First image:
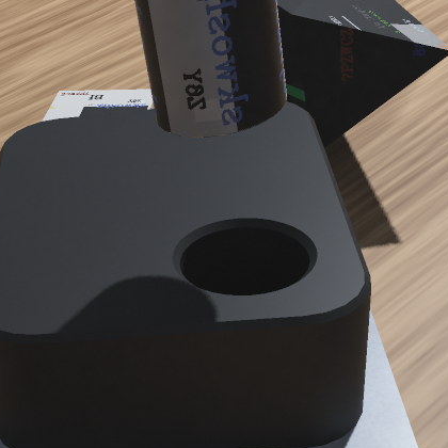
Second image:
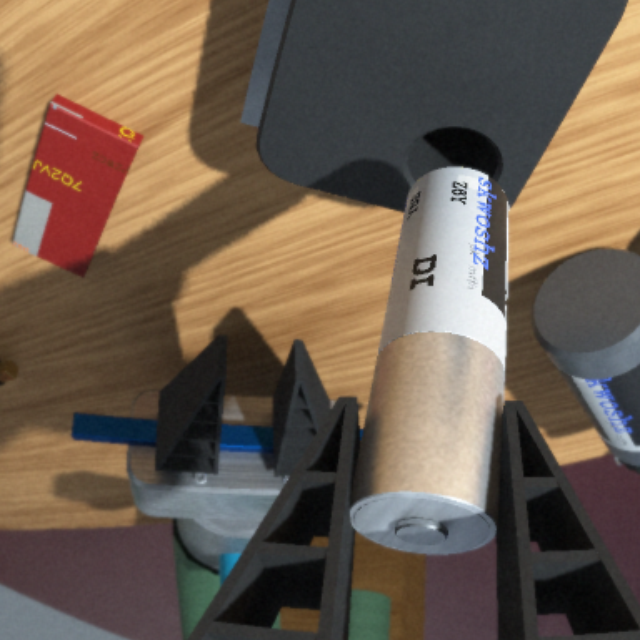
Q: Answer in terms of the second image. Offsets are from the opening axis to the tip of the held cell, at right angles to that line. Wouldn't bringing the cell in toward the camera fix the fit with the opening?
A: No
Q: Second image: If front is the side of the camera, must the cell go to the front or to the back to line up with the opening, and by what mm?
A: To the back, 9 mm.
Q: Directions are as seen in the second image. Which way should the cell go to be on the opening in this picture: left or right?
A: left
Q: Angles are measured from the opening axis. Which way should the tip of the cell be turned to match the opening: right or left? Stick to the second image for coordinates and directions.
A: Left
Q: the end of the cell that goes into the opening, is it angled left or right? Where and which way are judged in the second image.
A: right
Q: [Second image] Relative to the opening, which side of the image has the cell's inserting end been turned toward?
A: Right
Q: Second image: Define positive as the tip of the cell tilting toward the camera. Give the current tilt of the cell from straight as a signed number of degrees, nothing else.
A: -3.8
